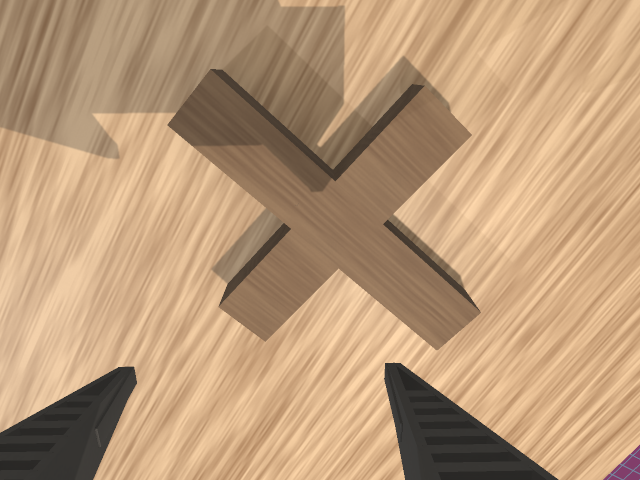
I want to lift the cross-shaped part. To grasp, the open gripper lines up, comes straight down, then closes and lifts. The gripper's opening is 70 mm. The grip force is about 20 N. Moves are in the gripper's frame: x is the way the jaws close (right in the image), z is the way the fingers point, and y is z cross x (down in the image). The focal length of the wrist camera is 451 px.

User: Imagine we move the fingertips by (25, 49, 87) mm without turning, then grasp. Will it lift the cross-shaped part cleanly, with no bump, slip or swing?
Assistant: No

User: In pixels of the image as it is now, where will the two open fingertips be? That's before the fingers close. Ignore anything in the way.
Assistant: (264, 346) and (403, 344)

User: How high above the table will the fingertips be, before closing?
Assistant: 18 mm

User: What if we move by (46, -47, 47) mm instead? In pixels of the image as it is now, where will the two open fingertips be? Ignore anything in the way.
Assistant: (299, 172) and (502, 170)

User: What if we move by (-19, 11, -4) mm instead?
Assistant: (68, 417) and (317, 413)
